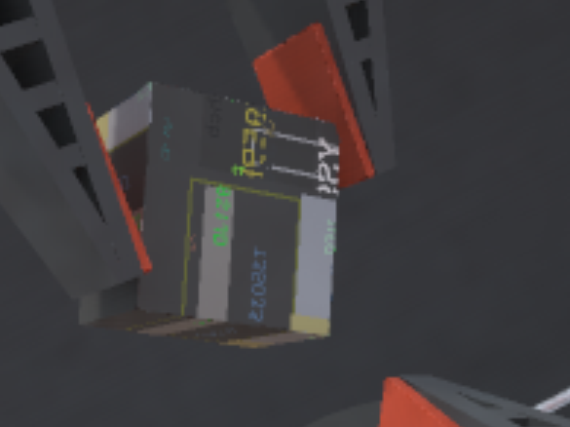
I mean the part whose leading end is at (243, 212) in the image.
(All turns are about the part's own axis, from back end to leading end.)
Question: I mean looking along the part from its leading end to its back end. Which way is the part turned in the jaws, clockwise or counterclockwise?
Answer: clockwise

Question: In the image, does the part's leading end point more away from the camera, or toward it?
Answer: toward

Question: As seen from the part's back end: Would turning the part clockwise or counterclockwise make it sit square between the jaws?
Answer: clockwise
